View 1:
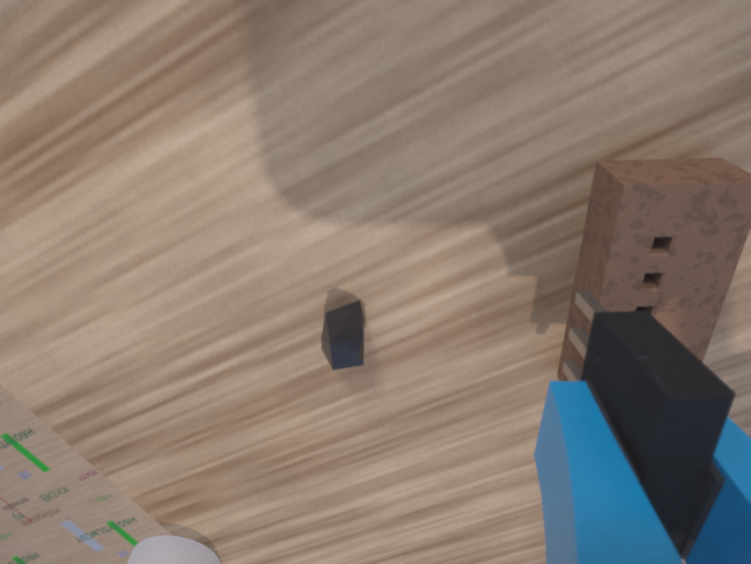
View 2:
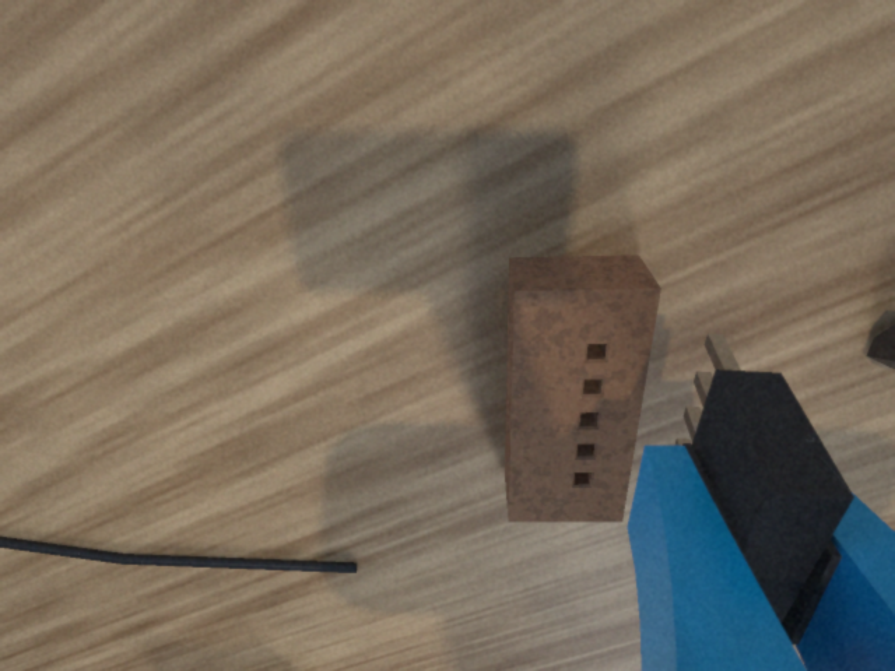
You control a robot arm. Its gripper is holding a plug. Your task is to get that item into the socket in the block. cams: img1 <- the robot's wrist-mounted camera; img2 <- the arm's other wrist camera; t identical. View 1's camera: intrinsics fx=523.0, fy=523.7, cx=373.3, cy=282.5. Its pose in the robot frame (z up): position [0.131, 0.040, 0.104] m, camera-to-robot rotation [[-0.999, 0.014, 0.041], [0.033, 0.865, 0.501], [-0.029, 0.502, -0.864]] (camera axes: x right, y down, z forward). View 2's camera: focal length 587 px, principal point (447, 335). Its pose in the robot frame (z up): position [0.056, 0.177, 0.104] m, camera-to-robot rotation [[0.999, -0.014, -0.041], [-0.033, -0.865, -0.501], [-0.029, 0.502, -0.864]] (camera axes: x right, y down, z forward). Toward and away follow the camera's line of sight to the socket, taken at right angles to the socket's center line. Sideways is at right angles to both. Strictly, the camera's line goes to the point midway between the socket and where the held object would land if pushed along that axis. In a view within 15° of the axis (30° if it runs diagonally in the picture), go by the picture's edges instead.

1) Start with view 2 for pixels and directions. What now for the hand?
Swing the plug's rear end 5.7 degrees right and 2.4 degrees to the near side, pivoting on its leading end. Shift the plug 18 mm left. Then guide it straight in.
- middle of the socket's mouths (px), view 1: (643, 314)
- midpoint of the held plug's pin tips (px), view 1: (568, 365)
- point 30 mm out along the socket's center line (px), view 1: (721, 418)
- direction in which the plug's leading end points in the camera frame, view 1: [-0.04, -0.43, 0.90]
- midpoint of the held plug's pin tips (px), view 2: (691, 411)
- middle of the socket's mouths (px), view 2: (589, 421)
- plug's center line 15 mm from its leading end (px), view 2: (713, 474)
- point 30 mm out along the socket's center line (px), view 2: (624, 542)
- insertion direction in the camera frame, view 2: [0.03, -0.50, 0.86]
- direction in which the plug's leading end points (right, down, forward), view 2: [0.10, -0.57, 0.82]
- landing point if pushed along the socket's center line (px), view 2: (679, 388)
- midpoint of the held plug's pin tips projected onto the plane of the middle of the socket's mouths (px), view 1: (559, 344)
